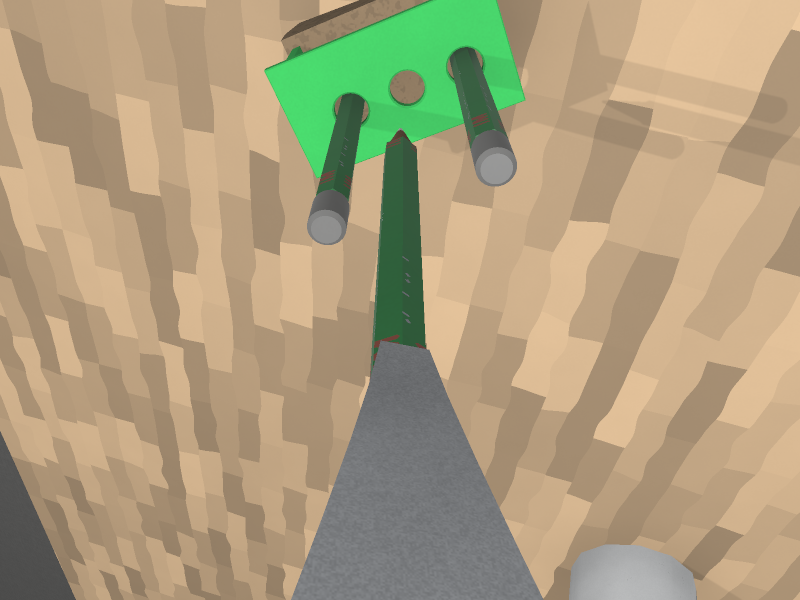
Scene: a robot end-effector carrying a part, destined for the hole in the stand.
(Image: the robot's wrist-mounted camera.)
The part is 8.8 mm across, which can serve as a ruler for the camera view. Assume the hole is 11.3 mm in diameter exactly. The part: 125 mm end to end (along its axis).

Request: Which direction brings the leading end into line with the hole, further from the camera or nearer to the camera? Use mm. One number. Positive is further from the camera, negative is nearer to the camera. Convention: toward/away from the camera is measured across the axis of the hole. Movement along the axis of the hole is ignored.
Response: -0.5
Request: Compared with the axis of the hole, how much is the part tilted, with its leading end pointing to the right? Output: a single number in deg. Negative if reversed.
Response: 0
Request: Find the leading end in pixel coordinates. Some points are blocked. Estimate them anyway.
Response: (400, 129)
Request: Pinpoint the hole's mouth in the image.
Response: (407, 89)
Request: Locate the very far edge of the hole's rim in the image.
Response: (407, 106)
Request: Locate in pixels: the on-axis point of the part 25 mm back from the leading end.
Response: (400, 163)
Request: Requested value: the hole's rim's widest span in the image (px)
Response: 36
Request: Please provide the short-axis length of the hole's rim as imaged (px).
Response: 35
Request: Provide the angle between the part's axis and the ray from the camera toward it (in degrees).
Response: 19
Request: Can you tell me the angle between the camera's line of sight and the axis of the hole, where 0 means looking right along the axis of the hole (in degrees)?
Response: 16
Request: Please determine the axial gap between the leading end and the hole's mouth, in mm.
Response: 37.0
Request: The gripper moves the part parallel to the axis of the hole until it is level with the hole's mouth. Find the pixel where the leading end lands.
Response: (401, 90)
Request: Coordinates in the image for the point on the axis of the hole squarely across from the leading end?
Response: (407, 127)
